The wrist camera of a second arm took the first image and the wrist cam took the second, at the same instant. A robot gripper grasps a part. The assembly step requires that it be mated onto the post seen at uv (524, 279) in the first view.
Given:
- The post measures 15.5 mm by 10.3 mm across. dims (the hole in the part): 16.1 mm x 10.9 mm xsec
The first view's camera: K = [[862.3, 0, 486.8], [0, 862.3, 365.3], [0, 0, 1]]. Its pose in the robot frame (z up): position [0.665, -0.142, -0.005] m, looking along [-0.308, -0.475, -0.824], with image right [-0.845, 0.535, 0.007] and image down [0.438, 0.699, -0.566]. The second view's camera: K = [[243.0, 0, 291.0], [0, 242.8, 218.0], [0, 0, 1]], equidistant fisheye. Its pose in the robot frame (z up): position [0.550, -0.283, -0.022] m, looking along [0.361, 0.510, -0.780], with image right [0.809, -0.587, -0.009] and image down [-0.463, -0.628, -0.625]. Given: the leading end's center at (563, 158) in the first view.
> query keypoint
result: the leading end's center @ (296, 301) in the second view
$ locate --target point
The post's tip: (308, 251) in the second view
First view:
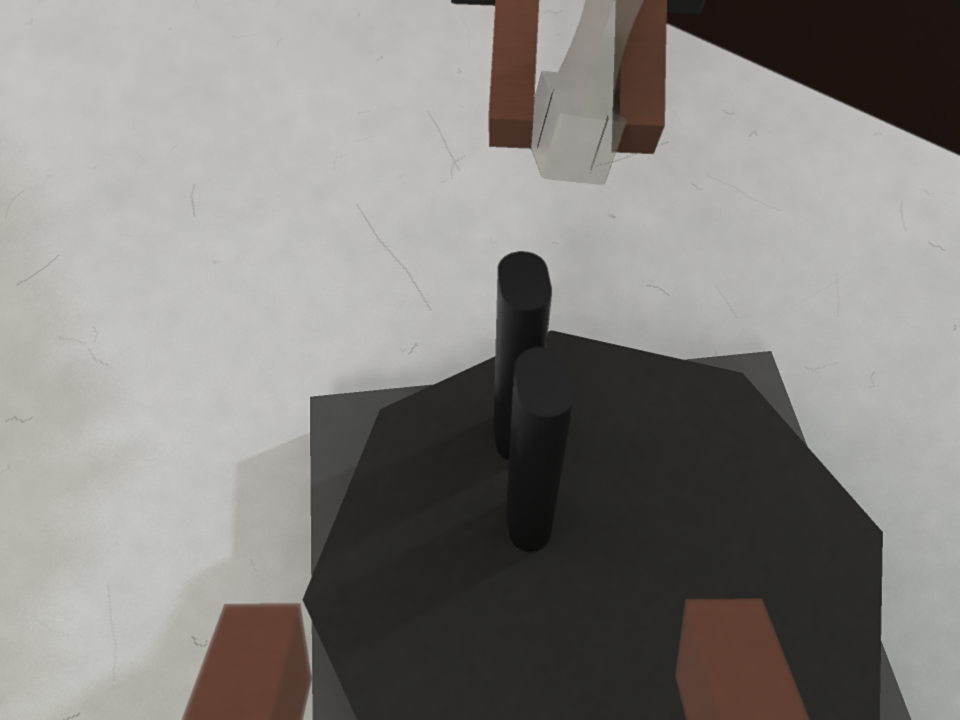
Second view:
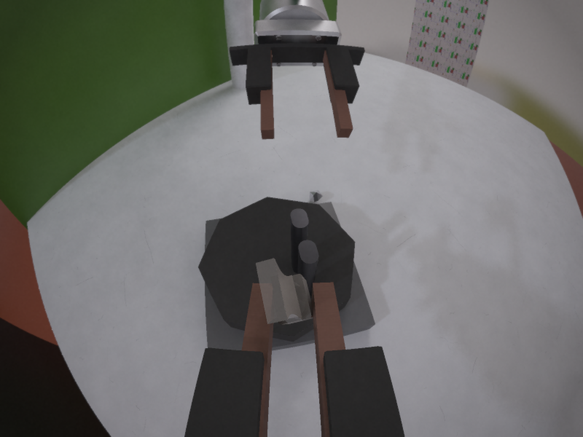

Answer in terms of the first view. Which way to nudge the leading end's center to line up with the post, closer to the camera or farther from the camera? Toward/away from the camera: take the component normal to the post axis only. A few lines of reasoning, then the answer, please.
The first view: leading end at (563, 158), post at (524, 279)
The second view: leading end at (296, 301), post at (308, 251)
Let g be the gap along the axis, d the offset away from the first view's camera, and s the offset to the right in the first view
s ≈ 6.0 mm
In the first view it looks 26.5 mm out along the axis: 0.65 g + 0.76 d - 0.02 s = 26.5
In the second view it looks -24.7 mm out along the axis: 0.52 g - 0.85 d - 0.07 s = -24.7
Solving: g = 4.4 mm, d = 31.3 mm
Answer: Closer

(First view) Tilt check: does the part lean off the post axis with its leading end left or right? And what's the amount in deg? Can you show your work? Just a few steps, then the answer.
Leading end at (563, 158)
30 mm back along its center line: (605, 21)
If it were straight, that would be at (576, 36)
The difference has a component of 28.1 px right
At about 5.26 px/mm, that's 28.1 / 5.26 = 5.3 mm
Its tail end leans asin(5.3 / 30) = 10° that way, so its leading end points left
Answer: Left, 10 degrees

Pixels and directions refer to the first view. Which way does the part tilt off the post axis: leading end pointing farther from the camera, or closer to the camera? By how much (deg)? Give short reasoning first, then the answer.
If it were straight, the part would be seen about 48° from end-on
It's seen about 64° from end-on
Its tail end leans 64 - 48 = 16° farther from the camera, so its leading end points closer to the camera
Answer: Closer, 16 degrees

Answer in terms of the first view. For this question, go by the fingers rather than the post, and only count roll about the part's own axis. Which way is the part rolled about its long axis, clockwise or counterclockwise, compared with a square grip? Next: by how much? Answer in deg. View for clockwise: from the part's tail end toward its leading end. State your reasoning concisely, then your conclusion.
Across its leading end, its midline runs from (532, 155) to (594, 162)
Square in the fingers, that would run from (531, 151) to (595, 166)
So it's rolled about 12° counterclockwise
Answer: Counterclockwise, 12 degrees

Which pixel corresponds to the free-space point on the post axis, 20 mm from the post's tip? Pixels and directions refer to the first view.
(529, 208)

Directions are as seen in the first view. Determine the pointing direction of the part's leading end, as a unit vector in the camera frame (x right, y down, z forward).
[-0.21, 0.73, 0.65]

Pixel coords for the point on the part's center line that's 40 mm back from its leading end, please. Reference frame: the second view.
(274, 292)

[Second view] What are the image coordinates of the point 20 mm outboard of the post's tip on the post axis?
(310, 230)

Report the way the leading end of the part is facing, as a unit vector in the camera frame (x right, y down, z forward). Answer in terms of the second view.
[0.20, 0.40, 0.89]

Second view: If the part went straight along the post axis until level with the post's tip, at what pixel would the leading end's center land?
(296, 304)

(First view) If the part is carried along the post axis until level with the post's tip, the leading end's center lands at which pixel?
(562, 174)

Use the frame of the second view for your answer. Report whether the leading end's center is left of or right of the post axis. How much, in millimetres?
Left, 4.4 mm

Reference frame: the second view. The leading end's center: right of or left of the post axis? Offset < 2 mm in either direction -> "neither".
Left
